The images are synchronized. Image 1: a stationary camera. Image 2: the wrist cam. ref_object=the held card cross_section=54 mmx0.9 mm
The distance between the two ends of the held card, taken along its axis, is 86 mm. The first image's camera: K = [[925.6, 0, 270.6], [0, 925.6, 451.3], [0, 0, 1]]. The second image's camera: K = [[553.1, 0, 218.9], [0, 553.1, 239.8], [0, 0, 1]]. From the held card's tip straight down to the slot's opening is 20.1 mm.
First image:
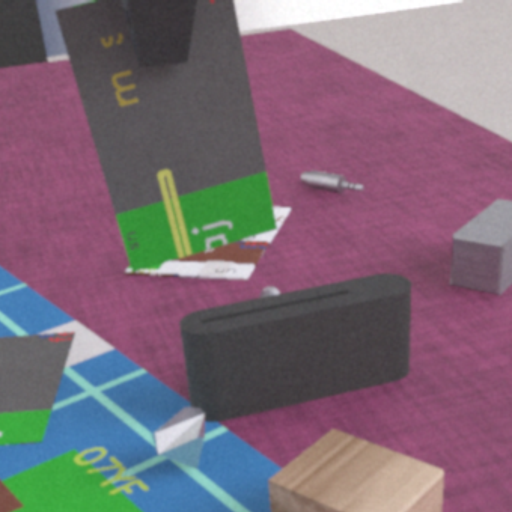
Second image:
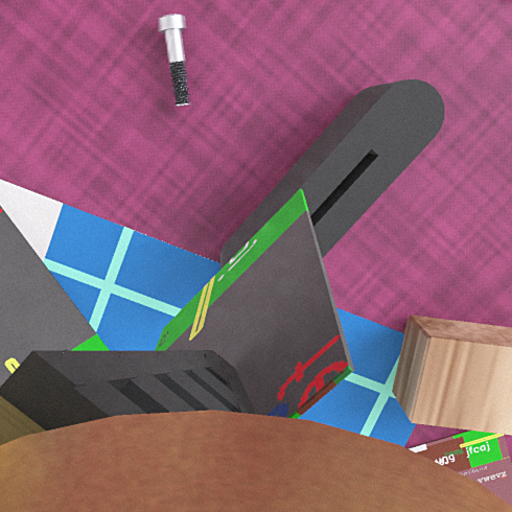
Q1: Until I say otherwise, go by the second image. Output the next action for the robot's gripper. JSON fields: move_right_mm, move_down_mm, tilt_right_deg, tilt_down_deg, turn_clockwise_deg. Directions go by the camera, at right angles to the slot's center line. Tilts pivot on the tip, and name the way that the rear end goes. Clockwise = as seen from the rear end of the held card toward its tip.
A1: {"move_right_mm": 24.2, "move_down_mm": -6.5, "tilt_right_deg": 5, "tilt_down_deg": -5, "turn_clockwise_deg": -1}
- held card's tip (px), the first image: (205, 250)
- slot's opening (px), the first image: (276, 306)
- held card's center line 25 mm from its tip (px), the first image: (189, 182)
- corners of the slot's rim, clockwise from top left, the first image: (200, 320), (347, 290), (350, 293), (202, 323)
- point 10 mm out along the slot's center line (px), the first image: (274, 280)
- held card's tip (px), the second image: (229, 262)
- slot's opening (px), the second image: (309, 224)
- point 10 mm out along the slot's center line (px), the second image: (315, 231)
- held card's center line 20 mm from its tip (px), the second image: (224, 292)
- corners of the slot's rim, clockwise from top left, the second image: (371, 148), (378, 155), (251, 295), (244, 289)
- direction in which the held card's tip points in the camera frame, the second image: [0.08, -0.30, 0.95]
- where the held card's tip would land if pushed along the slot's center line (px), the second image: (228, 245)
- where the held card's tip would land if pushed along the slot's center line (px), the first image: (211, 301)
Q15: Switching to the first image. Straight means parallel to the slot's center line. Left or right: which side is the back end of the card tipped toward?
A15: Left
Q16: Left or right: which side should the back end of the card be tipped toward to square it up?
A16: Right
